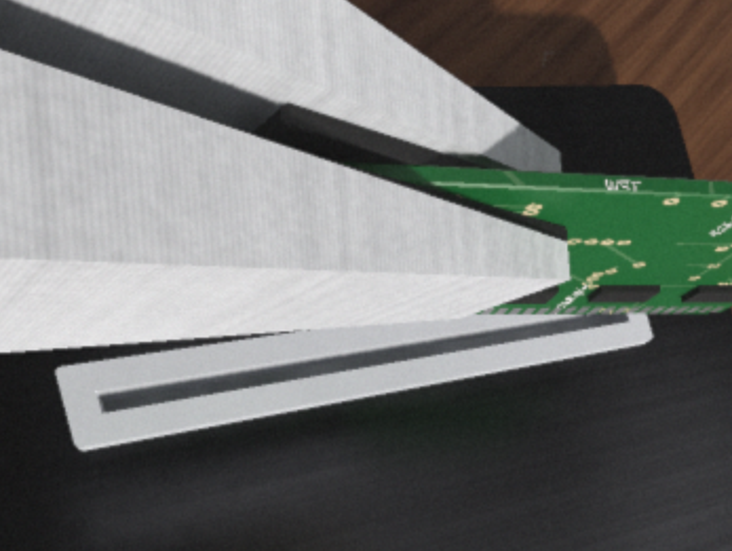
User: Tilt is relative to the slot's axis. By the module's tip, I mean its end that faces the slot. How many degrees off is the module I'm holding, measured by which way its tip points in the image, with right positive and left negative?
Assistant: 6°

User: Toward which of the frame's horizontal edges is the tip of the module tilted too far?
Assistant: Toward the top edge

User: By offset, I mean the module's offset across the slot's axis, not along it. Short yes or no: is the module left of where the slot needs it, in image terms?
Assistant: No

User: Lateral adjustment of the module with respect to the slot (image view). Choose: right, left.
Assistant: Left

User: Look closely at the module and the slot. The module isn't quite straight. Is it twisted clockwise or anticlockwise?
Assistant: clockwise

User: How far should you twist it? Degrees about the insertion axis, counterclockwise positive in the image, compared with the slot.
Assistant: +10

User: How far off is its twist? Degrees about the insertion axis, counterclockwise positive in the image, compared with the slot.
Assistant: -10
